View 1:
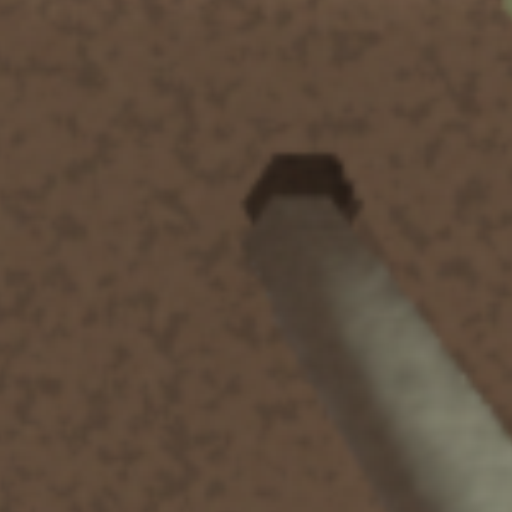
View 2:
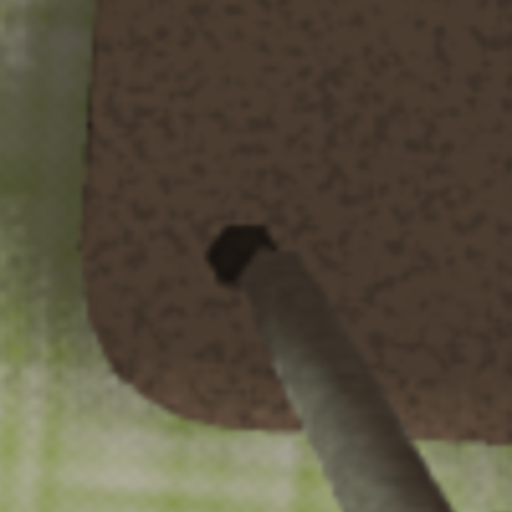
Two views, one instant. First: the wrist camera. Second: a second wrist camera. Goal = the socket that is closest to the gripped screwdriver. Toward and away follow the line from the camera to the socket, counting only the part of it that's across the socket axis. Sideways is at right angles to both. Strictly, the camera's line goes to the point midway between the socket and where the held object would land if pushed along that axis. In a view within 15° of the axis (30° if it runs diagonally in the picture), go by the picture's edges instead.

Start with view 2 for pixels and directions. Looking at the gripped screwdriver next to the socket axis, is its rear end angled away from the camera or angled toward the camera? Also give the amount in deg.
Away, 1 deg
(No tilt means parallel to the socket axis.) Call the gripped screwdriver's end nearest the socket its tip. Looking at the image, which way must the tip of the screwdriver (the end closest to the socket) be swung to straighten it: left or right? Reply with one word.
right
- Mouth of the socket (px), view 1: (302, 205)
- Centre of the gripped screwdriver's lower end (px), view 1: (296, 243)
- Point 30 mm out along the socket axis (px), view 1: (438, 371)
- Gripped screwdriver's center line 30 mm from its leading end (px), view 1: (414, 424)
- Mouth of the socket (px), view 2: (243, 256)
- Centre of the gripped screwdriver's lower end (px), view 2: (274, 278)
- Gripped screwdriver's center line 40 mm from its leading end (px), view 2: (363, 448)
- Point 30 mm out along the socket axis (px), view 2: (284, 367)
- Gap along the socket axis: 7.2 mm
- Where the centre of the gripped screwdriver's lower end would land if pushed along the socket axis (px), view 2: (264, 255)
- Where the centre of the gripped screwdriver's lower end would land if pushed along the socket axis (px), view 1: (269, 208)
